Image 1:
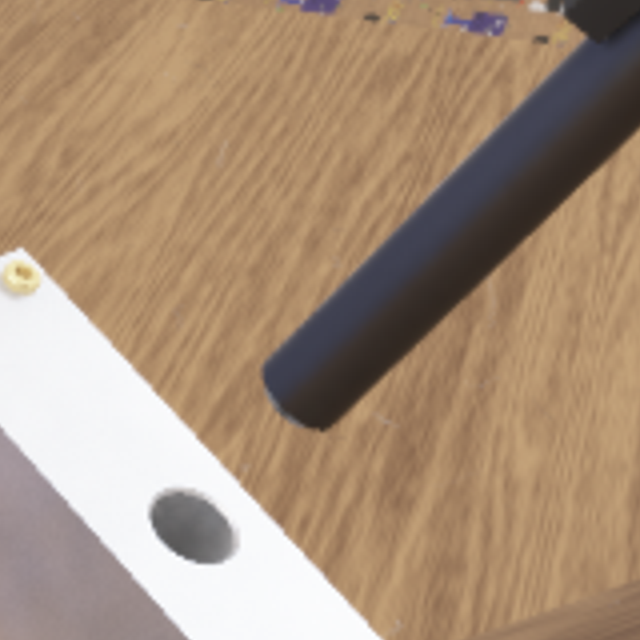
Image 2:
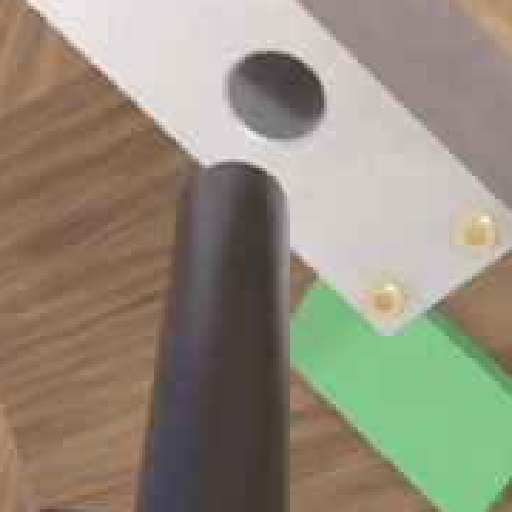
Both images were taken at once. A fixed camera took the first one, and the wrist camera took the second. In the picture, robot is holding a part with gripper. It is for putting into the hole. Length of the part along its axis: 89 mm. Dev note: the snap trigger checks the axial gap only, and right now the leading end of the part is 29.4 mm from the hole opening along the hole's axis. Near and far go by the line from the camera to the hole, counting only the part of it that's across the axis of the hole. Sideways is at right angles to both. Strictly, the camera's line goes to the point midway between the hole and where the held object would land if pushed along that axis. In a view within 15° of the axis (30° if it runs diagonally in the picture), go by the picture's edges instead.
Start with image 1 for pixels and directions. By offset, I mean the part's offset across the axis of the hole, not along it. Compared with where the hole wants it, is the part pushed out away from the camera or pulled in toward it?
Pushed out
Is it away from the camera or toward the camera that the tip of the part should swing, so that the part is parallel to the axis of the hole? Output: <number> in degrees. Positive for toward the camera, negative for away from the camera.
-11
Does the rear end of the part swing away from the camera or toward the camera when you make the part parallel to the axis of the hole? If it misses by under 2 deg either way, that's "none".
toward
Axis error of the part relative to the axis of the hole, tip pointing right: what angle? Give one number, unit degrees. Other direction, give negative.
-11
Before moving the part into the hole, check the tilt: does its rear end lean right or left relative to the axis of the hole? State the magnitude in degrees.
right, 11 deg
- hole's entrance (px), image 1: (194, 525)
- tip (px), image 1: (290, 402)
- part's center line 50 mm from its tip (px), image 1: (522, 172)
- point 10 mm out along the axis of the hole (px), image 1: (220, 484)
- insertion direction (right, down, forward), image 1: [-0.41, 0.60, 0.69]
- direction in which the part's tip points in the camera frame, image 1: [-0.62, 0.59, 0.52]
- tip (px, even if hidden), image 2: (234, 204)
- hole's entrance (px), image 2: (275, 99)
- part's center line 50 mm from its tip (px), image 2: (217, 431)
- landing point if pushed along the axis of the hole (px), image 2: (292, 97)
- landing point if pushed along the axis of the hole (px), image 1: (210, 527)
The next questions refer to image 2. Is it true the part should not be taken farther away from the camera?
No
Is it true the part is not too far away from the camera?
Yes
